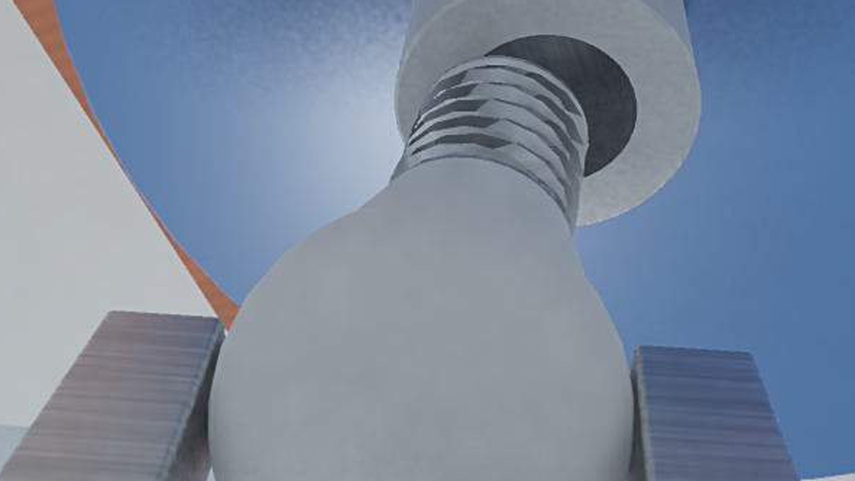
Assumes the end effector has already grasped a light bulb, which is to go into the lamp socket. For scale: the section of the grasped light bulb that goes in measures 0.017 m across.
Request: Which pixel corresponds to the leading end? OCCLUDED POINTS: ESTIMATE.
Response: (505, 125)

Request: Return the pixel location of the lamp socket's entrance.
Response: (546, 112)

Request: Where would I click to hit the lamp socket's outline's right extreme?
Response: (636, 116)

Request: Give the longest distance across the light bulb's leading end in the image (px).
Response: 158 px

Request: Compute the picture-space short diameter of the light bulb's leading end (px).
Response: 128 px

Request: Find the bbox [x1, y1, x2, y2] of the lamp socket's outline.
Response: [456, 34, 636, 184]

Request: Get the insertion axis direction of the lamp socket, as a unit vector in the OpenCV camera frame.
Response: [0.05, -0.53, 0.85]

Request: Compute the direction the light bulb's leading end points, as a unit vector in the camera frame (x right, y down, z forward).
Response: [0.17, -0.52, 0.84]

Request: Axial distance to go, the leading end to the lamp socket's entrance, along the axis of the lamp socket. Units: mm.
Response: 1 mm

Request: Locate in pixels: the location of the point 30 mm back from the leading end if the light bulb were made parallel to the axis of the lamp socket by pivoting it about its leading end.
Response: (490, 355)

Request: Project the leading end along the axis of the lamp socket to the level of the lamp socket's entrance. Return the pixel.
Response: (505, 118)

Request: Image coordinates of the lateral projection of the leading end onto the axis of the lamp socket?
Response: (546, 119)

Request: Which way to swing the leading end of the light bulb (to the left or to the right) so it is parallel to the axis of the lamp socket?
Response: Left

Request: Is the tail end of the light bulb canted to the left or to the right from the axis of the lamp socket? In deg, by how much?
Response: Left, 7°

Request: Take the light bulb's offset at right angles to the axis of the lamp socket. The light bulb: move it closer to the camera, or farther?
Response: Closer

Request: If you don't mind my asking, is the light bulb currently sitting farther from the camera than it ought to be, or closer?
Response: farther
